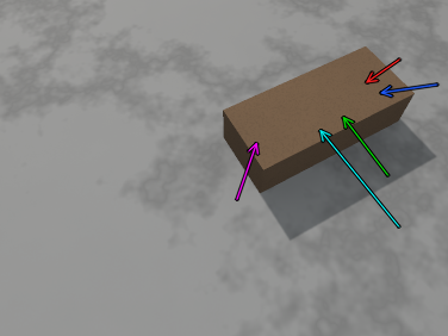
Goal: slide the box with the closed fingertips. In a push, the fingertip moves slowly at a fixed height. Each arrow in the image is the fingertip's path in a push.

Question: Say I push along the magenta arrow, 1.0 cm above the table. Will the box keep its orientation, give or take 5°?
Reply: No
